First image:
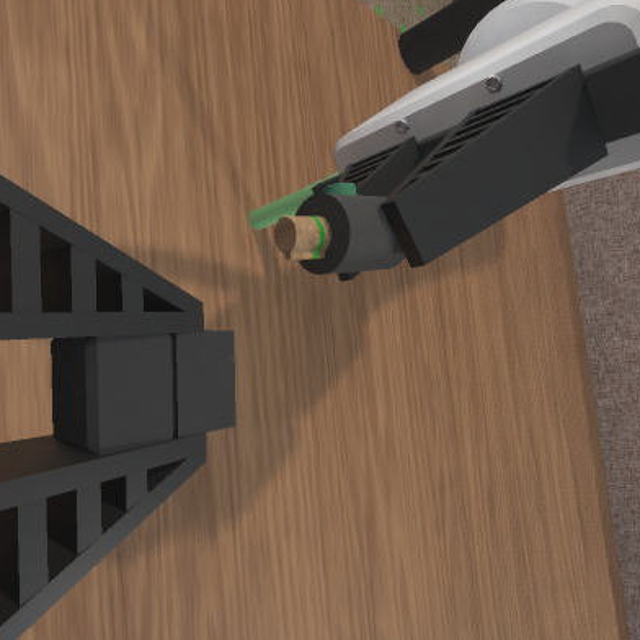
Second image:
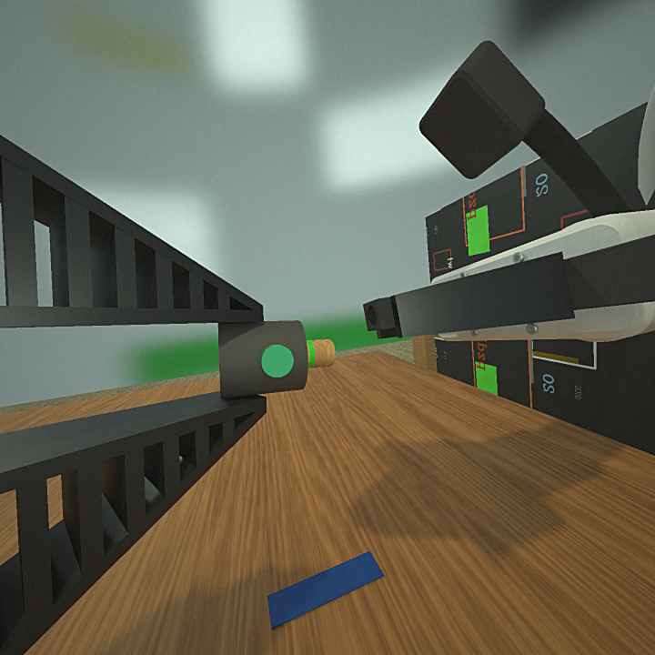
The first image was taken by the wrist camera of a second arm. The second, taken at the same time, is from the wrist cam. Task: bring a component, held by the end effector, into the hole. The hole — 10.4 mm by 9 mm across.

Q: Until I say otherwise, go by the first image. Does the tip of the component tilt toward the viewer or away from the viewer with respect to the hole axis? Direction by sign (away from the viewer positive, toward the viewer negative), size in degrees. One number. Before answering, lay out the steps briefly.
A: Tip at (284, 235)
30 mm back along its center line: (375, 233)
If it were straight, that would be at (364, 247)
The difference has a component of 11.6 px toward the viewer
At about 3.09 px/mm, that's 11.6 / 3.09 = 3.8 mm
Its rear end leans asin(3.8 / 30) = 7° that way, so its tip points away from the viewer
So: 7

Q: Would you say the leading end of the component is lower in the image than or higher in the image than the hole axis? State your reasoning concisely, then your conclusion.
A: Tip at (284, 235), hole at (212, 375)
Gap along the axis ≈ 28.1 mm
Pushed straight in, it lands at (175, 218)
Its miss has a component of 155.9 px toward the top of the picture
Scale that way ≈ 5.66 px/mm
Offset = 155.9 / 5.66 = 27.5 mm
So: Higher

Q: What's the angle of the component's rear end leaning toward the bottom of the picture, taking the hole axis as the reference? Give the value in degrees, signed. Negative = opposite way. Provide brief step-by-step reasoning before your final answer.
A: Tip at (284, 235)
30 mm back along its center line: (375, 233)
If it were straight, that would be at (364, 247)
The difference has a component of 12.5 px toward the top of the picture
At about 3.8 px/mm, that's 12.5 / 3.8 = 3.3 mm
Its rear end leans asin(3.3 / 30) = 6° that way, so its tip points toward the bottom of the picture
So: -6

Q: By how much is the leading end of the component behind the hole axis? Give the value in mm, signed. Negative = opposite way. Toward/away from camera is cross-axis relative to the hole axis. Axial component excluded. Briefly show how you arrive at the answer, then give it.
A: The first image: tip at (284, 235), hole at (212, 375)
The second image: tip at (330, 352), hole at (371, 316)
Let g be the gap along the axis, d the offset away from the first image's camera, and s the offset downward in the first image
s ≈ -27.5 mm
In the first image it looks 18.9 mm out along the axis: 0.8 g - 0.59 d - 0.11 s = 18.9
In the second image it looks 9.1 mm across the axis (down is positive): 1.0 d + 0.08 s = 9.1
Solving: g = 28.2 mm, d = 11.3 mm
So: 11.3

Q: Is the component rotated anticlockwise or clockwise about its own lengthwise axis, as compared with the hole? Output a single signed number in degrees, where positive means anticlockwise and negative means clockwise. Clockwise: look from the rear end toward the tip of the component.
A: -4
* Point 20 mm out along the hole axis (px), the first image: (293, 365)
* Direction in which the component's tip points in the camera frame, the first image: [-0.74, 0.12, -0.66]
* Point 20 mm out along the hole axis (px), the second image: (327, 323)
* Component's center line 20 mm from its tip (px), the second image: (266, 357)
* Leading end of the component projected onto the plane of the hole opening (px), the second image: (408, 336)

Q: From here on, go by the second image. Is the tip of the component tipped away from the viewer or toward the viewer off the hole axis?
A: Away
